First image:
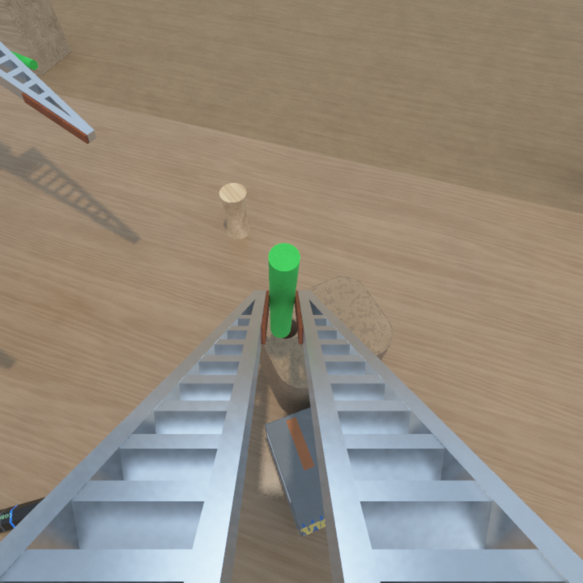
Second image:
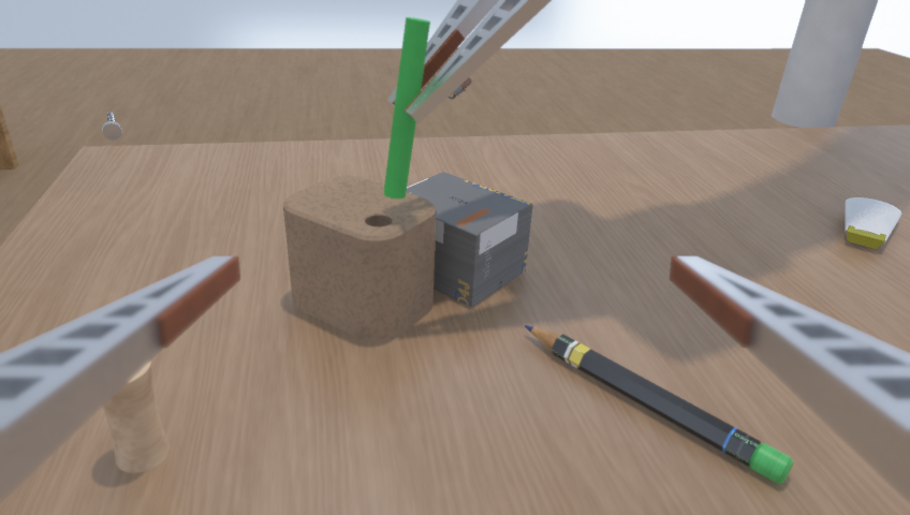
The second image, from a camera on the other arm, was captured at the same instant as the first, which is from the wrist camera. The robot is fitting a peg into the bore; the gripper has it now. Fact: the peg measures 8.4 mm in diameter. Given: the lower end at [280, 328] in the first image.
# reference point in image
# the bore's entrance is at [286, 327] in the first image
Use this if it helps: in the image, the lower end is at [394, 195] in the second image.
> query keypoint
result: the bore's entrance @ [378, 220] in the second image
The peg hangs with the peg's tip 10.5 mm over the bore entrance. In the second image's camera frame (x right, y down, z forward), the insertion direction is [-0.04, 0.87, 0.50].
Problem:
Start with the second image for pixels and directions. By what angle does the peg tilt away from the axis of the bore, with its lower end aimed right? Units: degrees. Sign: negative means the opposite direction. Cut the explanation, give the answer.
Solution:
-8
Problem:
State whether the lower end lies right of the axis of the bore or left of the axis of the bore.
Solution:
right
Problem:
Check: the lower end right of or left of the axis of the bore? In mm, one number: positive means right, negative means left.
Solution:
6
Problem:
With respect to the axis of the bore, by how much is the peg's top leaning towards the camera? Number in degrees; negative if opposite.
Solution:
-5
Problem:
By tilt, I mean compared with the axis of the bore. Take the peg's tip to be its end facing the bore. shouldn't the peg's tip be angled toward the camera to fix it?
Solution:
no
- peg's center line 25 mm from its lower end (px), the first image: [281, 307]
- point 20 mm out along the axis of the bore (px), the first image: [286, 305]
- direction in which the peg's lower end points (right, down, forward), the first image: [-0.02, 0.39, 0.92]
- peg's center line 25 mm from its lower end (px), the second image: [403, 130]
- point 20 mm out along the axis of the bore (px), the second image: [377, 171]
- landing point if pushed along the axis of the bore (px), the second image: [394, 219]
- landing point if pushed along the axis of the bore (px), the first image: [280, 338]
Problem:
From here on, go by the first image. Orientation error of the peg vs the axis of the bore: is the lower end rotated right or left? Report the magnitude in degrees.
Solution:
1° left
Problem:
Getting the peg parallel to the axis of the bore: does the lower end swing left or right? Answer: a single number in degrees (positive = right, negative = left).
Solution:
1
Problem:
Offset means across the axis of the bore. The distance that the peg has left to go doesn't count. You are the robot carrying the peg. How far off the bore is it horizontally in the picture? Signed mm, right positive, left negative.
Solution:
-2 mm
